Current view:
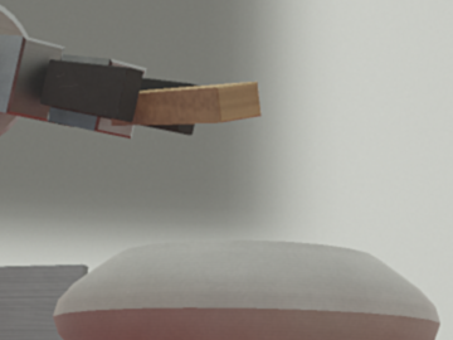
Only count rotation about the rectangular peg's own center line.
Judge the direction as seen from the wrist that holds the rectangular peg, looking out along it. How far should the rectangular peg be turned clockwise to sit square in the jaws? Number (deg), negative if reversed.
-18

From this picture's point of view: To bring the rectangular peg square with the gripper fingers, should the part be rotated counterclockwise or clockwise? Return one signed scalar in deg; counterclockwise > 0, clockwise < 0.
-18
